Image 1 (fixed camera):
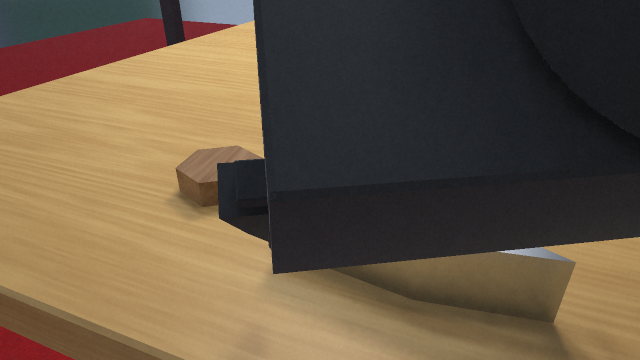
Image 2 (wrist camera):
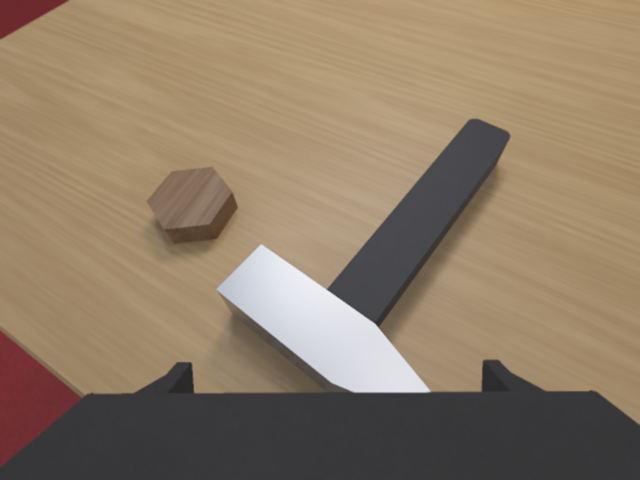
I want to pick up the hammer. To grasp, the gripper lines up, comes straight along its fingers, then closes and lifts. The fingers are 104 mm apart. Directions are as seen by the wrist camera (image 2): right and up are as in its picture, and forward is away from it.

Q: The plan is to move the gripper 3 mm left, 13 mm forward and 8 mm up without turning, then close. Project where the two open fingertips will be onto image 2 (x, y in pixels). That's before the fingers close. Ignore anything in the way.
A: (197, 348) and (458, 346)

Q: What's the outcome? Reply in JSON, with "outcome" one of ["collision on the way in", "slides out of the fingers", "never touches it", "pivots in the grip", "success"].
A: {"outcome": "never touches it"}
